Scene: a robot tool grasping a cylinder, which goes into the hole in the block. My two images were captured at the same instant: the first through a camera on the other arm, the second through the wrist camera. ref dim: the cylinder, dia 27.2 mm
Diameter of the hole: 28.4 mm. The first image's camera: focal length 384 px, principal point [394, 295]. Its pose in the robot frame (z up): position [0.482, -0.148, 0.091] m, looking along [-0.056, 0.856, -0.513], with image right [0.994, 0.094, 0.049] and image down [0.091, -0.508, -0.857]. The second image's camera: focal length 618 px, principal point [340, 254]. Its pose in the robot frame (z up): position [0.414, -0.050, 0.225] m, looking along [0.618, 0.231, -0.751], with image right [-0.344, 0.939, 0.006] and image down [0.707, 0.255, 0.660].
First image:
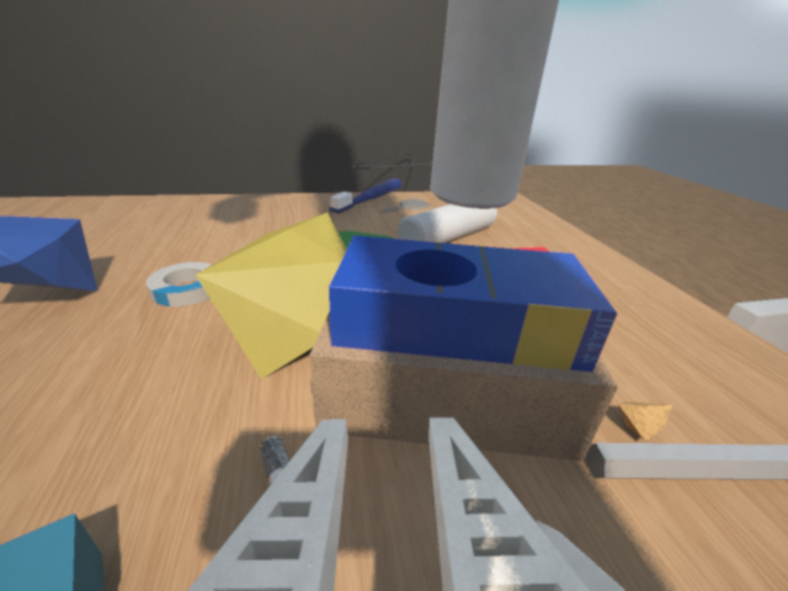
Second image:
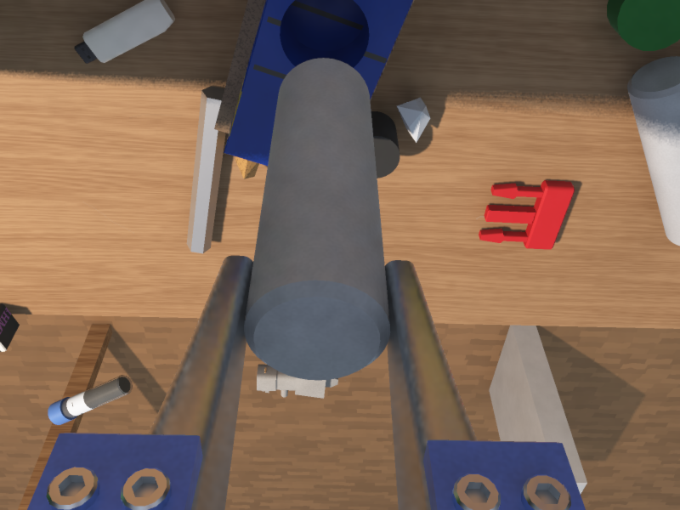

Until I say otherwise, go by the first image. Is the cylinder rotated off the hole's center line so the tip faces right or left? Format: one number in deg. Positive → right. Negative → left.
0

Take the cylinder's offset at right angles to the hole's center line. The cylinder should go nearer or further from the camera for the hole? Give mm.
Nearer, 4.1 mm.

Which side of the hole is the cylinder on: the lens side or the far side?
the far side

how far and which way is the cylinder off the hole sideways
8.6 mm right

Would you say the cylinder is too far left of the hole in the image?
No

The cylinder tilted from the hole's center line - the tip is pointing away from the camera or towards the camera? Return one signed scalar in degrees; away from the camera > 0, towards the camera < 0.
0
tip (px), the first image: [471, 197]
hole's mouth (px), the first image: [436, 266]
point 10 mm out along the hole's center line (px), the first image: [439, 239]
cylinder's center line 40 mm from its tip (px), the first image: [494, 49]
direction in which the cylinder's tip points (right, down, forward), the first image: [-0.05, 0.86, 0.51]
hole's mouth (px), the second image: [324, 35]
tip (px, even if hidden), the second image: [324, 98]
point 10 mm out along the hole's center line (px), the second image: [324, 48]
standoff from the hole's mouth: 23.9 mm
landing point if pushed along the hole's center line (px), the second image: [325, 64]
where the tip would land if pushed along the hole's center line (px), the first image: [461, 264]
